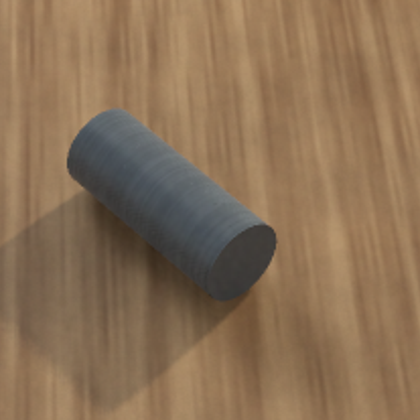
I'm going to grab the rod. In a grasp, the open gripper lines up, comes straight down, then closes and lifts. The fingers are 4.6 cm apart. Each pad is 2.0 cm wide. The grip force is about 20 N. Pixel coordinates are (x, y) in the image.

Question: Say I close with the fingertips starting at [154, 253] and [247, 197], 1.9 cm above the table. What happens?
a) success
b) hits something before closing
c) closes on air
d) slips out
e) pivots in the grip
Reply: a
